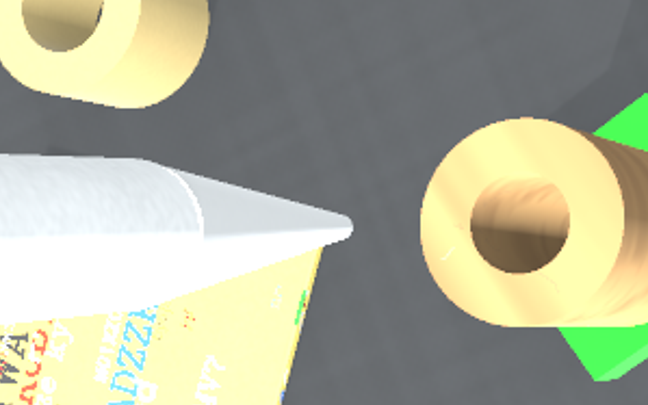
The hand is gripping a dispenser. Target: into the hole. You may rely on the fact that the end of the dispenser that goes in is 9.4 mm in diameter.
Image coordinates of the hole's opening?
(519, 222)
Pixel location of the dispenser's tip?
(341, 226)
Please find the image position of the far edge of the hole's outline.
(470, 216)
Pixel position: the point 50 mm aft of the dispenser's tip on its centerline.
(26, 238)
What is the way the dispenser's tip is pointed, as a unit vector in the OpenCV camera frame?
[0.50, -0.11, 0.86]
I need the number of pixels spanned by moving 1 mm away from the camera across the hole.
10.0
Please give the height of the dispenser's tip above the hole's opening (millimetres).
39.4 mm
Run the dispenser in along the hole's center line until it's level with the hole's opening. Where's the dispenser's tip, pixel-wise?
(494, 244)
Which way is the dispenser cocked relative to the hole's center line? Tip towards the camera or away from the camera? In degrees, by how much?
Away, 0.7°
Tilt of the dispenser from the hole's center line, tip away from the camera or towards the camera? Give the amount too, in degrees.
Away, 0.7°
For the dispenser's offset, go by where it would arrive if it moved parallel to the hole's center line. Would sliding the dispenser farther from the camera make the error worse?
Yes
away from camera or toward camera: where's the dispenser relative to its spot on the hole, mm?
away from camera, 2.2 mm
